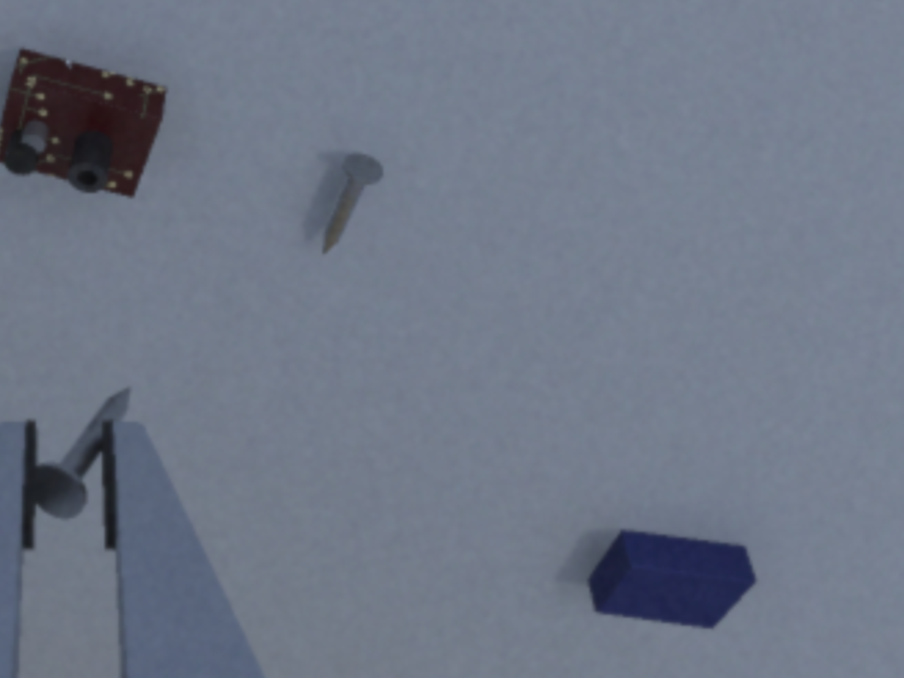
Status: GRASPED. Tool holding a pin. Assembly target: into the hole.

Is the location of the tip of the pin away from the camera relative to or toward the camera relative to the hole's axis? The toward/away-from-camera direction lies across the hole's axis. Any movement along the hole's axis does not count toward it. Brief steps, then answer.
Tip at (129, 388), hole at (87, 178)
Gap along the axis ≈ 58.5 mm
Pushed straight in, it lands at (160, 156)
Its miss has a component of 34.0 px toward the camera
Scale that way ≈ 3.57 px/mm
Offset = 34.0 / 3.57 = 9.5 mm
=> Toward
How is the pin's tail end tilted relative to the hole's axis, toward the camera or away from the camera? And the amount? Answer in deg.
17° toward
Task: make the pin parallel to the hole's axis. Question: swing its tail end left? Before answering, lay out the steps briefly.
Tip at (129, 388)
20 mm back along its center line: (80, 458)
If it were straight, that would be at (114, 496)
The difference has a component of 41.1 px left
At about 6.69 px/mm, that's 41.1 / 6.69 = 6.1 mm
Its tail end leans asin(6.1 / 20) = 18° that way, so its tip points right
=> No
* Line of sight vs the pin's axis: 39°
